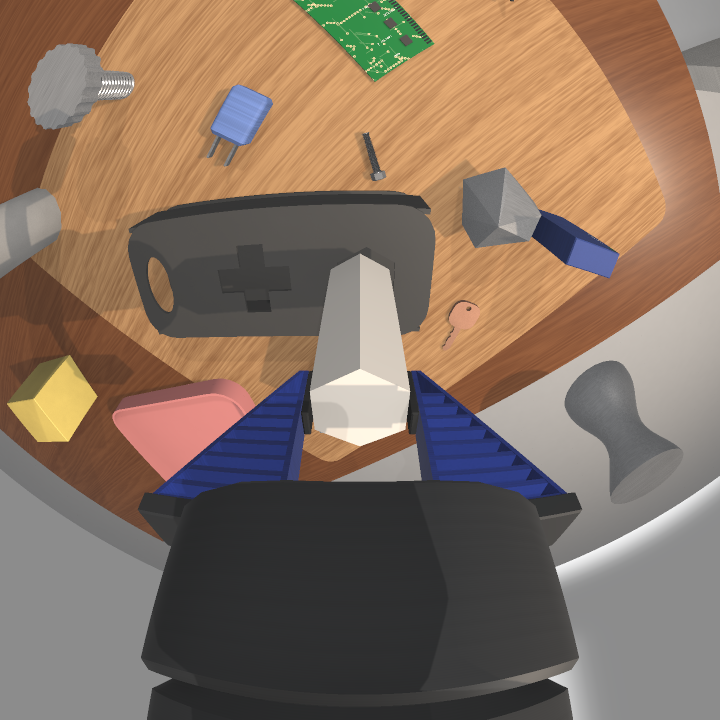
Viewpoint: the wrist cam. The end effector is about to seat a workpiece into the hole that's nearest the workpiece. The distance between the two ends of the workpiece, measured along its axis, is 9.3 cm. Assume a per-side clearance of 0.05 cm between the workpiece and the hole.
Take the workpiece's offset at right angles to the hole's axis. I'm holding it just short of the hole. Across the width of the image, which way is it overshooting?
To the left.
